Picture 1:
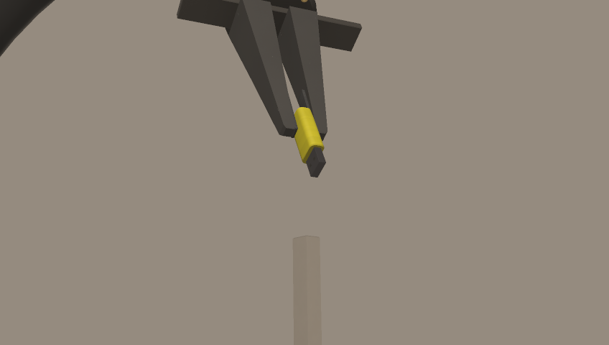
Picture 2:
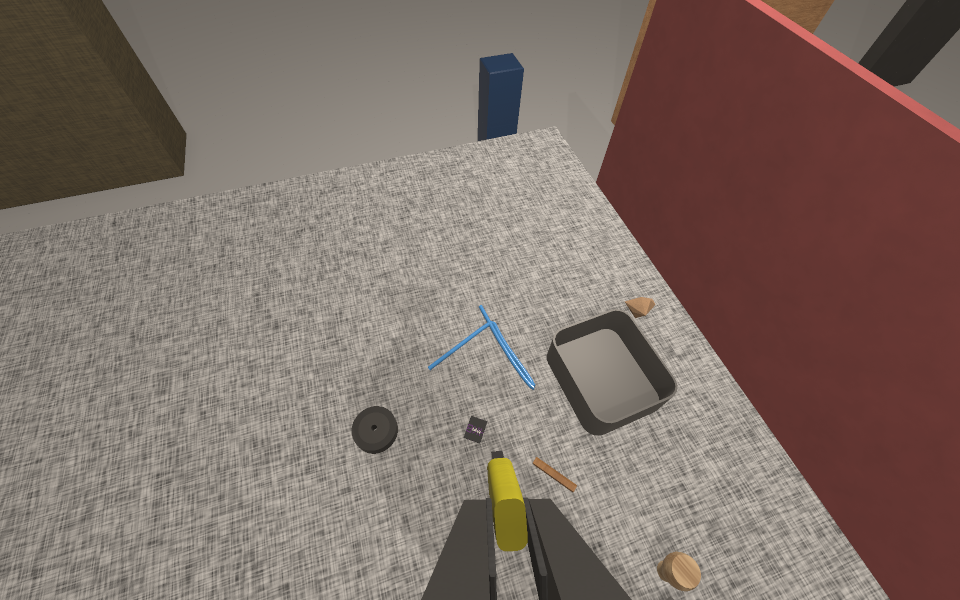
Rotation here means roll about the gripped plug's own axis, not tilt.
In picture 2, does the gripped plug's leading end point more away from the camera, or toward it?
away
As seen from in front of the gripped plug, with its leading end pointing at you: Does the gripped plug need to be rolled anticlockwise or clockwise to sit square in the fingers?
anticlockwise
